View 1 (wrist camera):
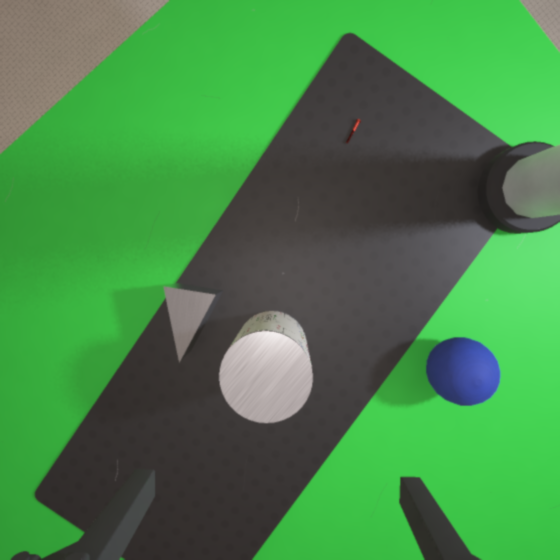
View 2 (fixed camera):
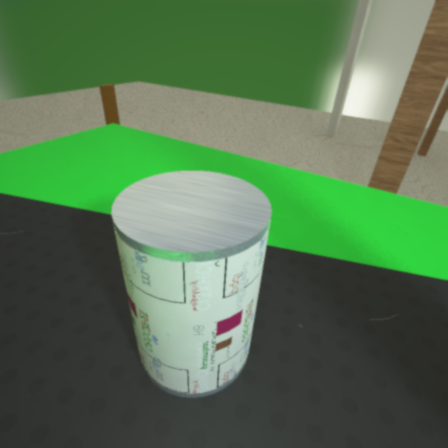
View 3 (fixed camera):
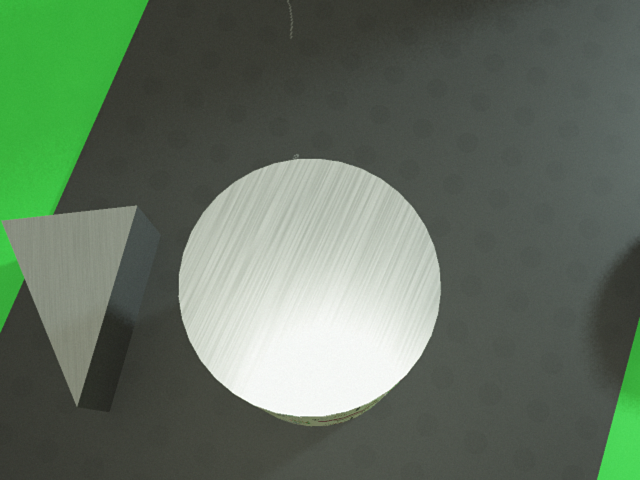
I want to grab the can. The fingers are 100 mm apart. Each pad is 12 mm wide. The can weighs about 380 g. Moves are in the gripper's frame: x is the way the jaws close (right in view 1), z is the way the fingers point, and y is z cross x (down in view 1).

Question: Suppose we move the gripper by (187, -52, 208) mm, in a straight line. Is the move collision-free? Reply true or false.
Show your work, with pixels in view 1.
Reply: Path of the gripper's tip: (276, 486) to (482, 302)
Height above the table: 253 mm to 45 mm
Nothing is in the way.
Answer: true
